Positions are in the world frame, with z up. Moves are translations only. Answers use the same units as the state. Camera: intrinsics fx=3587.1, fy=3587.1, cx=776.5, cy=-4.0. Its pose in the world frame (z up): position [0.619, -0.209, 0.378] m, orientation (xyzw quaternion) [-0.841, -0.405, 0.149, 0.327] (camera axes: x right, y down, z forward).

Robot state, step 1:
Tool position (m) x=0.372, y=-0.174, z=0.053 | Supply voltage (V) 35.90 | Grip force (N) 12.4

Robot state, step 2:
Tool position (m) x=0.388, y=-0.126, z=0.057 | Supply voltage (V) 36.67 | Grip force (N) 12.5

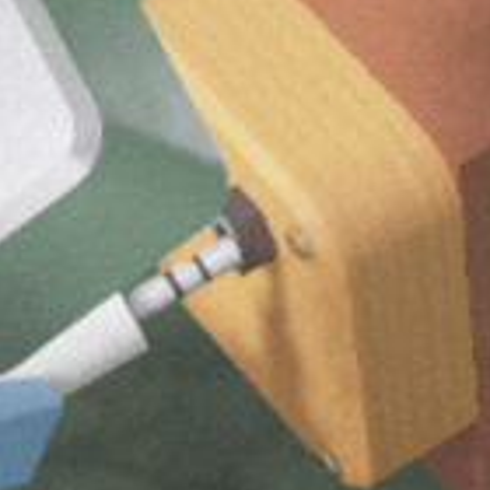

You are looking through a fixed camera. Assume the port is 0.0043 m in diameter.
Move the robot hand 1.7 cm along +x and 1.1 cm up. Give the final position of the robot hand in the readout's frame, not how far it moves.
x=0.405, y=-0.126, z=0.068

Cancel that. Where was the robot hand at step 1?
x=0.372, y=-0.174, z=0.053

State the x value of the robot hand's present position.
0.388
